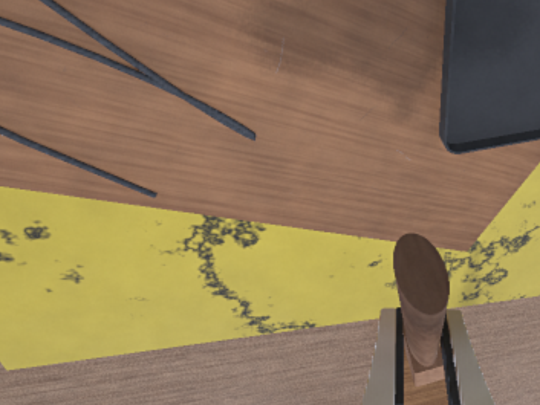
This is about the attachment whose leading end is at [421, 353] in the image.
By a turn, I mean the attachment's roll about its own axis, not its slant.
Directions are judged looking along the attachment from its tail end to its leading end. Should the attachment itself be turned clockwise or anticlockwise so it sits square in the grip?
Clockwise

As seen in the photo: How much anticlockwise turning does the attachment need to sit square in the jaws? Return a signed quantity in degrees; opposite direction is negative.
-14.8

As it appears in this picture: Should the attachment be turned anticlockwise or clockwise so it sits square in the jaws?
Clockwise

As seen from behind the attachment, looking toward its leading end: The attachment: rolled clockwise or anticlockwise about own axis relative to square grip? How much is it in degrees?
Anticlockwise, 14.8 degrees
